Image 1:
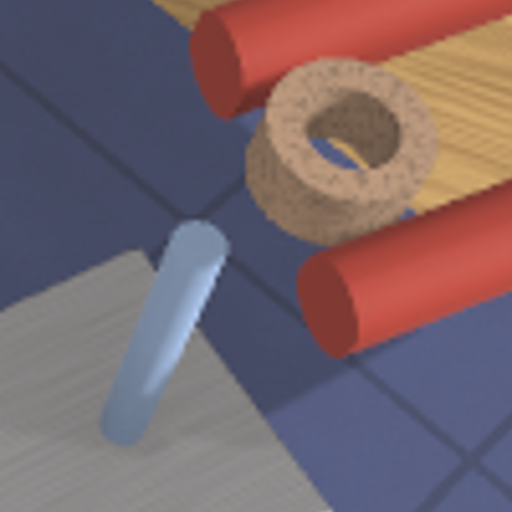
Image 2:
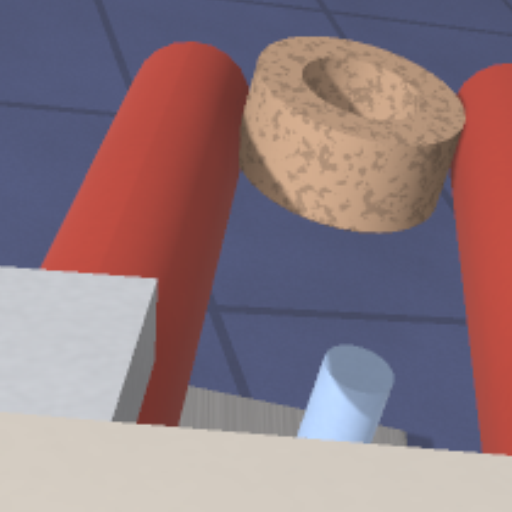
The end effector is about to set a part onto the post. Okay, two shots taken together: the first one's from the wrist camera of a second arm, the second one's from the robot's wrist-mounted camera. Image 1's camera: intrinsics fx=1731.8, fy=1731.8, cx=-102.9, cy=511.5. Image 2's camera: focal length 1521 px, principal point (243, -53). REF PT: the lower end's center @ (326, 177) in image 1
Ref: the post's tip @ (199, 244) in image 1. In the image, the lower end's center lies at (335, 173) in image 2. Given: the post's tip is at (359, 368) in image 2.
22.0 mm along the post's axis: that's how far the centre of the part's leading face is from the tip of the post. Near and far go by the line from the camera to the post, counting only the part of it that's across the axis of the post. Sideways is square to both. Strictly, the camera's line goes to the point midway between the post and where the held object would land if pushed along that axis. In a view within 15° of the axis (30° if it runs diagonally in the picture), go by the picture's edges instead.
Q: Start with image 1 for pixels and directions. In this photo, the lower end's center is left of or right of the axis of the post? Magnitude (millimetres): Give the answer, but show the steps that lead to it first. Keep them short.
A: Lower end at (326, 177), post at (199, 244)
Gap along the axis ≈ 22.0 mm
Pushed straight on, it lands at (268, 289)
Its miss has a component of 81.6 px right
Scale that way ≈ 8.47 px/mm
Offset = 81.6 / 8.47 = 9.6 mm
Final answer: right, 9.6 mm
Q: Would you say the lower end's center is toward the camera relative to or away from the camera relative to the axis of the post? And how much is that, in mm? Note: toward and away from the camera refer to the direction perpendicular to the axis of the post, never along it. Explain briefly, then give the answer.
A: Image 1: lower end at (326, 177), post at (199, 244)
Image 2: lower end at (335, 173), post at (359, 368)
Let g be the gap along the axis, d the offset away from image 1's camera, and s the offset to the right in image 1
s ≈ 9.6 mm
In image 1 it looks 11.5 mm out along the axis: 0.6 g + 0.8 d - 0.03 s = 11.5
In image 2 it looks 14.4 mm out along the axis: 0.82 g - 0.36 d - 0.44 s = 14.4
Solving: g = 22.0 mm, d = -1.7 mm
Final answer: toward, 1.7 mm
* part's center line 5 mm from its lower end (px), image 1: (341, 149)
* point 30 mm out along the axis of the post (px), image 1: (269, 81)
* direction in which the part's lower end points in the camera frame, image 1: [-0.09, 0.41, 0.91]
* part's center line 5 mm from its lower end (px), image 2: (350, 123)
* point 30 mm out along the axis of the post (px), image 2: (457, 95)
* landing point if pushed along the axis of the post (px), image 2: (268, 376)
